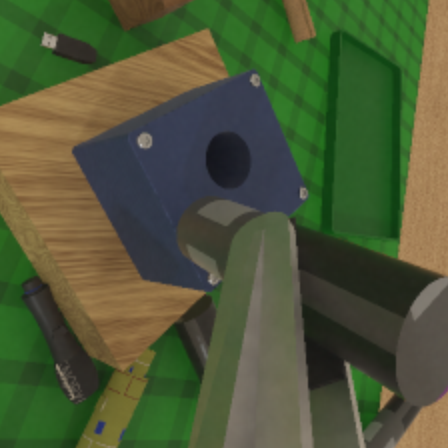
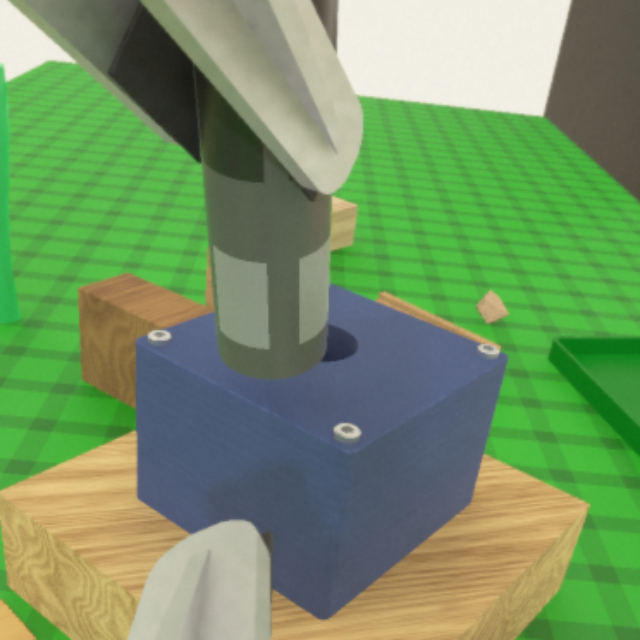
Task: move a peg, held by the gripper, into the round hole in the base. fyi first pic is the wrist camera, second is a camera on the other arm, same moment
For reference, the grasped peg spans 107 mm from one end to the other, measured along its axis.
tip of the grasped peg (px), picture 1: (208, 229)
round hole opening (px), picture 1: (229, 160)
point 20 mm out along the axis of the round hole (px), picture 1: (258, 156)
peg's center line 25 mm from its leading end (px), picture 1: (240, 244)
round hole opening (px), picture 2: (312, 340)
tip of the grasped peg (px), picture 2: (272, 343)
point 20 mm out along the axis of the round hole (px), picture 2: (320, 276)
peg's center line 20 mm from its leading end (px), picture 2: (270, 275)
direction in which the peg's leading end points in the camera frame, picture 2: [-0.01, 0.70, 0.72]
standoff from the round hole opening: 15.3 mm
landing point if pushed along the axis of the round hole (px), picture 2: (267, 397)
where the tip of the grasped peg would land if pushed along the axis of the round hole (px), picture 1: (186, 228)

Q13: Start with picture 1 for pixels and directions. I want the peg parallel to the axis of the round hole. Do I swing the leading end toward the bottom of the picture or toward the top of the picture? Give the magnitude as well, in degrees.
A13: down, 10.4°

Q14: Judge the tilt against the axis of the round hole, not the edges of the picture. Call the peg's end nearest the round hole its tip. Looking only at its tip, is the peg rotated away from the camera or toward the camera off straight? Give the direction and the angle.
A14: Away from the camera, 10.0°

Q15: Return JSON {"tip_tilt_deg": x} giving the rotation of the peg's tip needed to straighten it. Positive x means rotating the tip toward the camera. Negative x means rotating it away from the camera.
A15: {"tip_tilt_deg": 10.0}

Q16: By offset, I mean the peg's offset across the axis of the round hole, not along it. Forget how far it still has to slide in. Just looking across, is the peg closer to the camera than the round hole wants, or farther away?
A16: closer

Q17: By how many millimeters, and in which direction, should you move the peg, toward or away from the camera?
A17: 24.7 mm away from the camera

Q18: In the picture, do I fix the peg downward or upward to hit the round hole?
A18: Fix it upward in the picture.

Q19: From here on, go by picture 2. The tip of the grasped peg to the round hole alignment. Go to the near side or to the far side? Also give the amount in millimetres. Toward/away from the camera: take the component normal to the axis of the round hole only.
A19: far side, 36.9 mm
